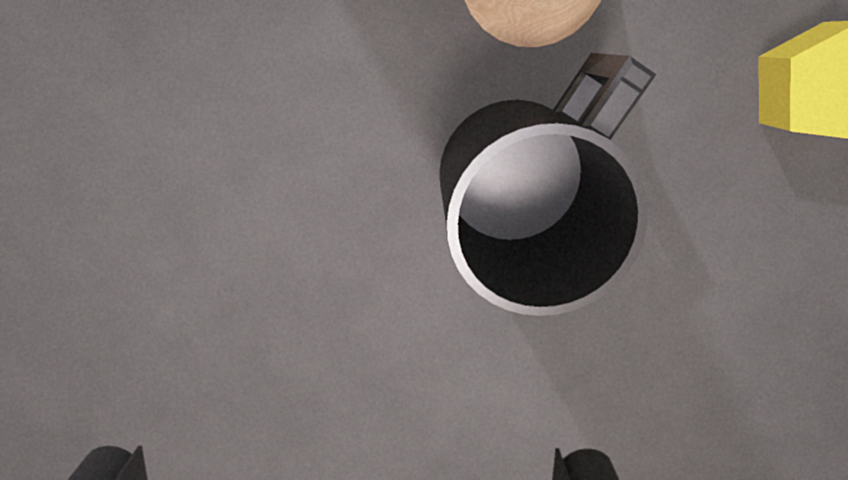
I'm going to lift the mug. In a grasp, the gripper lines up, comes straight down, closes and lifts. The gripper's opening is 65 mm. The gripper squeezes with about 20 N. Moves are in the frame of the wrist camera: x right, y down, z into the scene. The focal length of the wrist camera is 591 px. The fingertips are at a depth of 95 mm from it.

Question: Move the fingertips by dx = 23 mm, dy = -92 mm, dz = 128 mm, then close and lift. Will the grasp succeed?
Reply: No.

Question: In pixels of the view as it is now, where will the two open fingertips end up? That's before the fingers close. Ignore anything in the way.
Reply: (367, 94) and (540, 96)

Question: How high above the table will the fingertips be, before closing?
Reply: 55 mm
